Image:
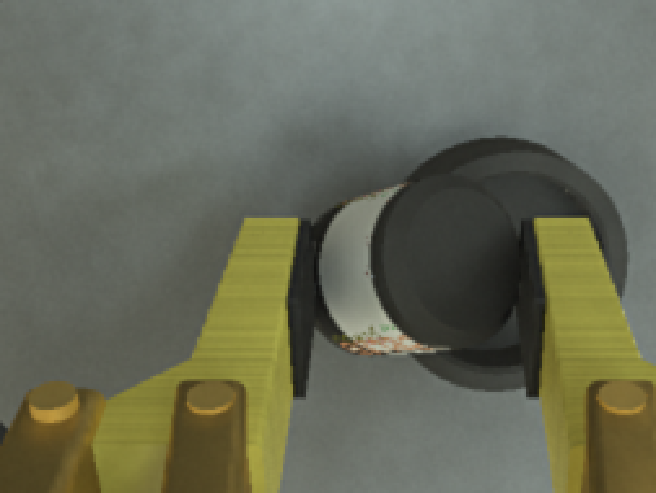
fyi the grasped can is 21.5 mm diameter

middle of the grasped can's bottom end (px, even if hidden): (358, 278)
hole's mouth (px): (510, 275)
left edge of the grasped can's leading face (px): (304, 281)
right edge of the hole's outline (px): (605, 267)
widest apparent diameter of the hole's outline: 204 px
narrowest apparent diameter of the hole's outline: 182 px
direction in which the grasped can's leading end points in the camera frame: [-0.57, 0.10, 0.81]
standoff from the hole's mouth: 8.3 mm
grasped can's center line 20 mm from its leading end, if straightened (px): (390, 332)
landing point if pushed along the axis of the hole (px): (347, 260)

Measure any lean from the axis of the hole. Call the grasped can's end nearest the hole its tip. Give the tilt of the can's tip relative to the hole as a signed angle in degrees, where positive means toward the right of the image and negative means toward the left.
-22.6°

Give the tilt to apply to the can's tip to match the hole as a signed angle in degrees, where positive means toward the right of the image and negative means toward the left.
+22.6°

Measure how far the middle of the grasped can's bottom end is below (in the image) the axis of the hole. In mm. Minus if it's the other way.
-4.5

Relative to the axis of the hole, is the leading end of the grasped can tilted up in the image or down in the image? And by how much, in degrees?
down, 21.6°

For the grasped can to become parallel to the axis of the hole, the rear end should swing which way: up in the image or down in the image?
down
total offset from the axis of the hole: 25.0 mm
